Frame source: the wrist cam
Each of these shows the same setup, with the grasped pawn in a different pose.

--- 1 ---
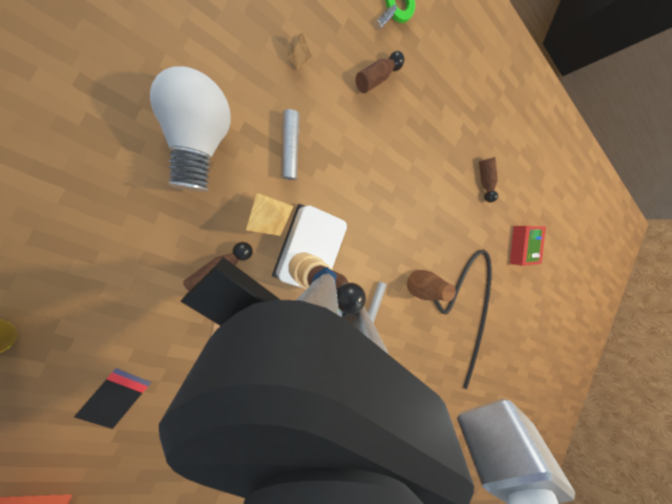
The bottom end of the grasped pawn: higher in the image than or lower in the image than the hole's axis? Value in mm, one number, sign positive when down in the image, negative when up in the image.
0.0
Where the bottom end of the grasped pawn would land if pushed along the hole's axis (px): (319, 277)
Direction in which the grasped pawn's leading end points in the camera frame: [-0.39, -0.11, 0.91]

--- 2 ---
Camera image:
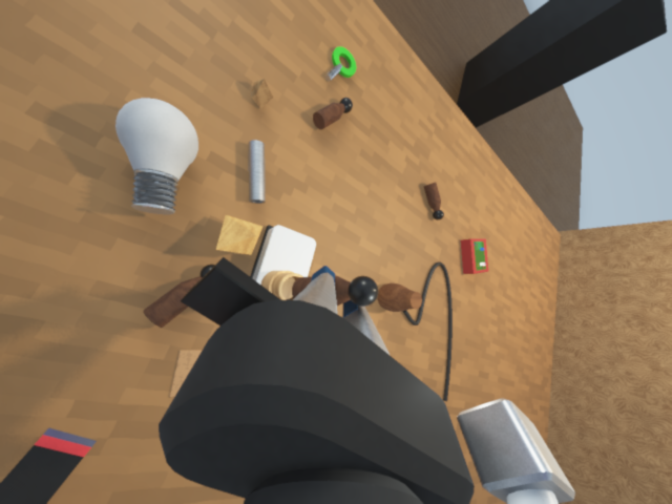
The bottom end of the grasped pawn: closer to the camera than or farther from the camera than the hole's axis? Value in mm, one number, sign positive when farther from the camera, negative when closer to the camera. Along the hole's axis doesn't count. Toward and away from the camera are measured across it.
0.0
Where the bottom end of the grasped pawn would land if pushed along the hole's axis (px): (294, 289)
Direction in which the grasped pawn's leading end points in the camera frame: [-0.76, 0.10, 0.64]

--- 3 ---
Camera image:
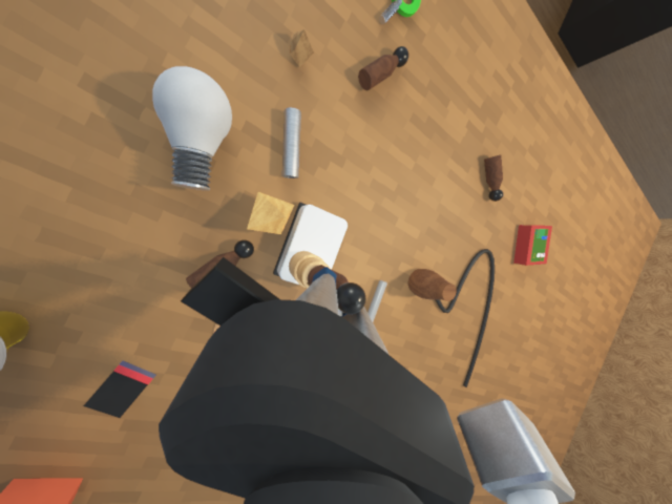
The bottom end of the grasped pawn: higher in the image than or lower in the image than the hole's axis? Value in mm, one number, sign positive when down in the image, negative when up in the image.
-0.1
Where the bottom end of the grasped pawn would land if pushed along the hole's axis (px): (318, 276)
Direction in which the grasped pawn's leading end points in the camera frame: [-0.39, -0.11, 0.91]

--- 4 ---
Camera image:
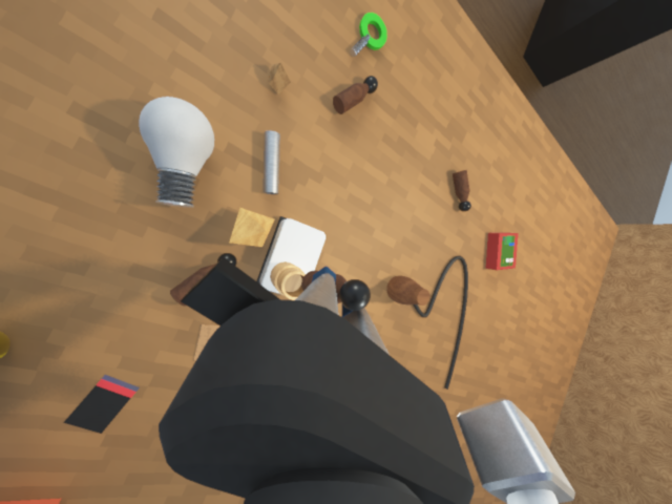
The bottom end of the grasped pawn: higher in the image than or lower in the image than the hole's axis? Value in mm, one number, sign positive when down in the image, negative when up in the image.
-6.4
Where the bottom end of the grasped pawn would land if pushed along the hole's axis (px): (304, 277)
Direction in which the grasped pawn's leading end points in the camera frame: [-0.53, -0.01, 0.85]

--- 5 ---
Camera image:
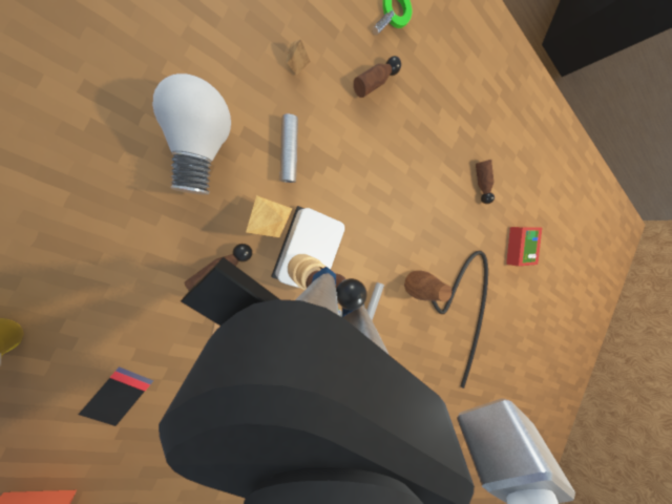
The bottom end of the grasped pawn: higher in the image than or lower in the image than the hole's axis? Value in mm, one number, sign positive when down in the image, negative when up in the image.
2.0
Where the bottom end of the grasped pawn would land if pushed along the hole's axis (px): (315, 281)
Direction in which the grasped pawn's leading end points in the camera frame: [-0.43, 0.01, 0.90]

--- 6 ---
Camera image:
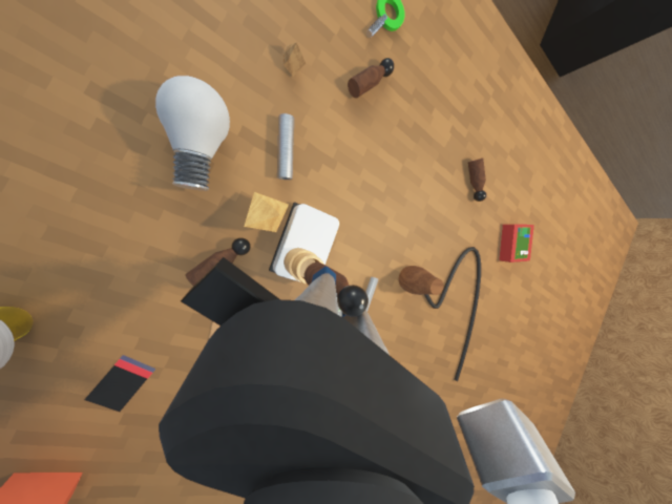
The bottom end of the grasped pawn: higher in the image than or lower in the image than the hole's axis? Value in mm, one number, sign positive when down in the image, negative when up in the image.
-0.2
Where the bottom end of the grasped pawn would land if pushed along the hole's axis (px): (309, 270)
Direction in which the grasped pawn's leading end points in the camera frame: [-0.47, -0.19, 0.86]

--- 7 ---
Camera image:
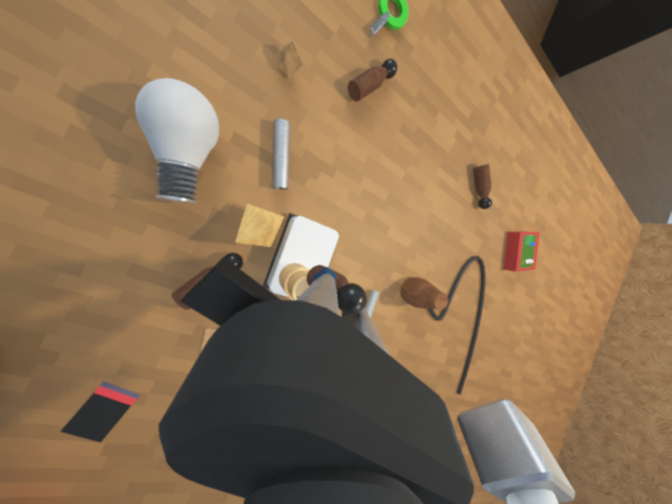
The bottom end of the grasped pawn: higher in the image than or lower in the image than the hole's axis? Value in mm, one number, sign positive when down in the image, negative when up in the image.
-10.2
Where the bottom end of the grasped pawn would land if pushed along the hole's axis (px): (317, 276)
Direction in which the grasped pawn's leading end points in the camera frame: [-0.41, -0.13, 0.90]
